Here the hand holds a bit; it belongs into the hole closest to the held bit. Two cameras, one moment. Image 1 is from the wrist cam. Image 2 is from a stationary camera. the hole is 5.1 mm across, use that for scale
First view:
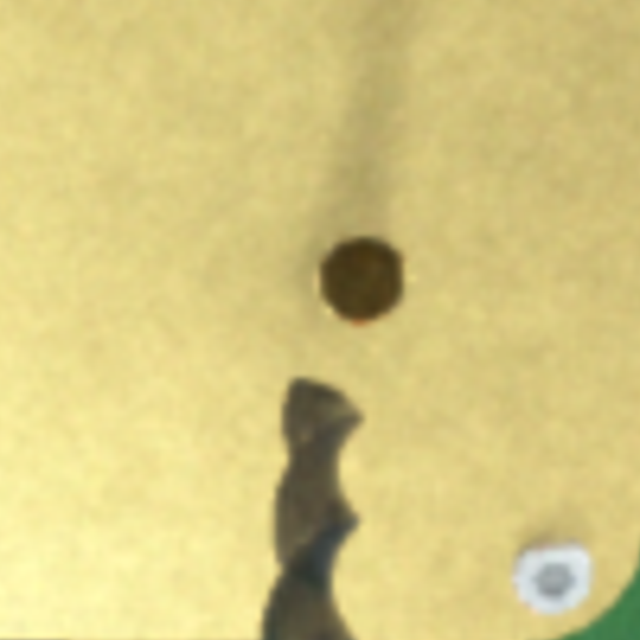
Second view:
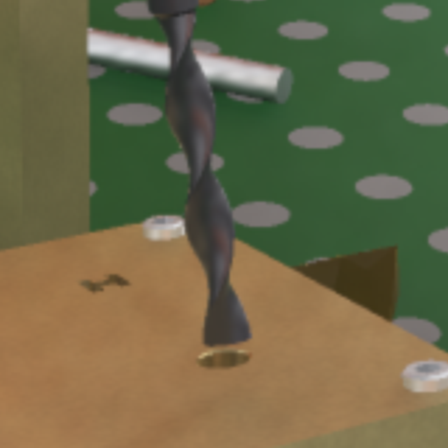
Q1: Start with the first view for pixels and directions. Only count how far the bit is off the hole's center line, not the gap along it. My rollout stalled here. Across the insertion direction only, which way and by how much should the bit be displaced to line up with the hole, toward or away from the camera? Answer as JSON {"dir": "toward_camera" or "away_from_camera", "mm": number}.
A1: {"dir": "toward_camera", "mm": 5.1}

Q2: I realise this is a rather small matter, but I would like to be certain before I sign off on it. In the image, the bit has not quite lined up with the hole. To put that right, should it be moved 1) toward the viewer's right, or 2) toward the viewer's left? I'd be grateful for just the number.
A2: 1

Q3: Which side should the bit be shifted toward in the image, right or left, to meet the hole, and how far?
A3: Right, 3.3 mm

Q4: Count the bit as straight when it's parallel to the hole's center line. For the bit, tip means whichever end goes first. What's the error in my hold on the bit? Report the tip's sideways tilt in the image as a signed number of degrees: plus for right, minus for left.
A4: 6.0°
